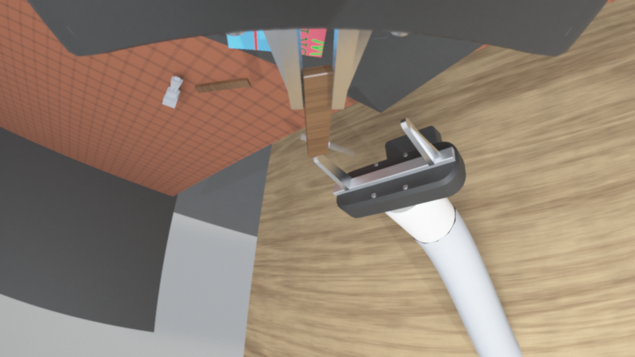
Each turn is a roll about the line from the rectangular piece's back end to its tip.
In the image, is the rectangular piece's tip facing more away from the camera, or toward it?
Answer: Away
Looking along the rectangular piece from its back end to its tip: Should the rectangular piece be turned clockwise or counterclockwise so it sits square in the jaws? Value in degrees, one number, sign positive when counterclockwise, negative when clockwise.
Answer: -12
